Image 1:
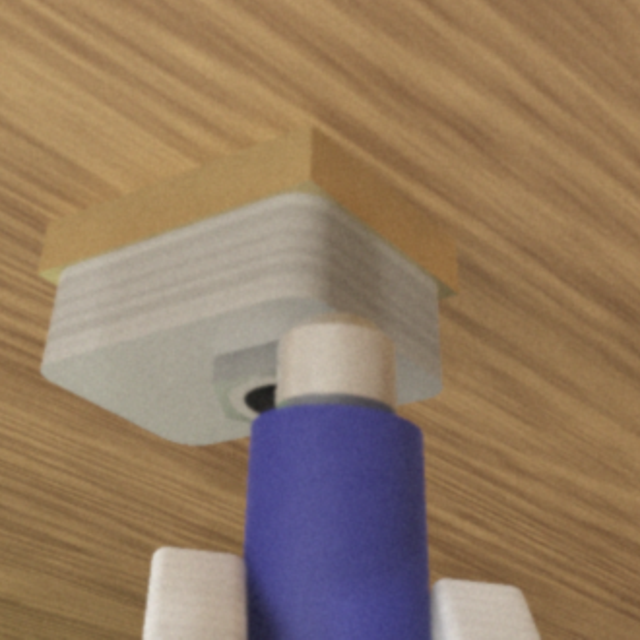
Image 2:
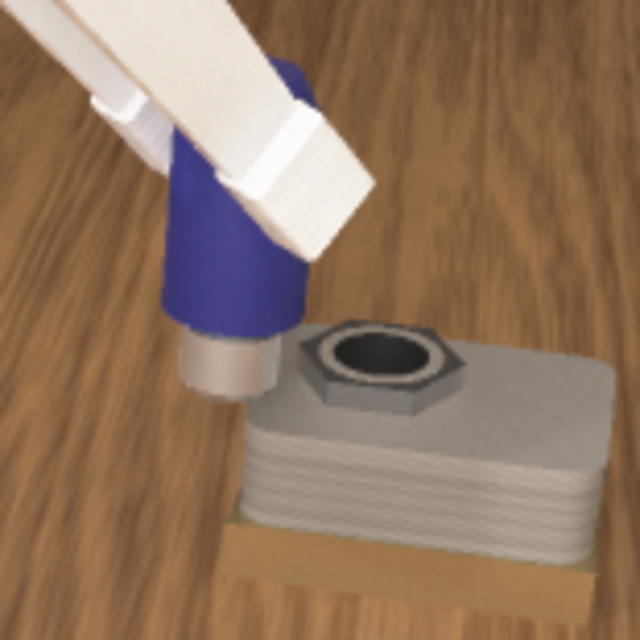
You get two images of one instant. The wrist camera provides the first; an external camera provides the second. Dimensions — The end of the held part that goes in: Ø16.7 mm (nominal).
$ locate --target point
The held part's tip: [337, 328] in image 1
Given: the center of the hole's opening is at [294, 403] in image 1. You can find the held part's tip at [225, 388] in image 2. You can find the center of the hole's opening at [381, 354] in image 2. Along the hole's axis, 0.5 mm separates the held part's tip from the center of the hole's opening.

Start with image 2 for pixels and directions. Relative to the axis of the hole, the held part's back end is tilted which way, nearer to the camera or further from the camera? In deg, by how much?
3 degrees further
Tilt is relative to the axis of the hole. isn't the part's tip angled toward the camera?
yes
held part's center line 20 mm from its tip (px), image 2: [236, 271]
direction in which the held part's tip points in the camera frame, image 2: [-0.08, 0.80, 0.59]
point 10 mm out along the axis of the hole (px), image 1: [291, 468]
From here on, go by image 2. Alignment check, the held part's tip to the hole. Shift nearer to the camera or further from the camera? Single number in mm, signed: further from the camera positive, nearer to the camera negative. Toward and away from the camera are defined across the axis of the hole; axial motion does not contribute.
17.6
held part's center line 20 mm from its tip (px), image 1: [335, 481]
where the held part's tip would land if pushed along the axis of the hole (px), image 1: [337, 324]
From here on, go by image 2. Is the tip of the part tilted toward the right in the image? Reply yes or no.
no
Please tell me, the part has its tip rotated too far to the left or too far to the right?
Too far to the left.
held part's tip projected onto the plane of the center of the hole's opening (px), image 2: [225, 391]
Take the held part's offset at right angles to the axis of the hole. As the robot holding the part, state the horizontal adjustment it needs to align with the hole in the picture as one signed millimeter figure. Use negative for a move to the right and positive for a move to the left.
-25.8 mm
